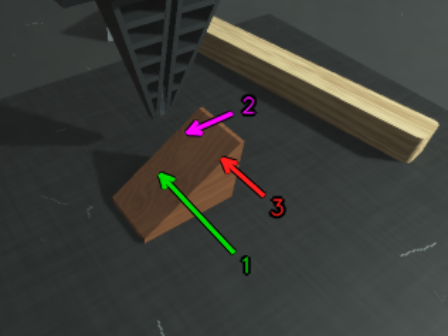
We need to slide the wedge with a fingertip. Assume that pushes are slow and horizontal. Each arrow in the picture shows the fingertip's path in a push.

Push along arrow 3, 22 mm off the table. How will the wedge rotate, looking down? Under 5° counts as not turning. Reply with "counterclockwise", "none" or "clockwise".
counterclockwise
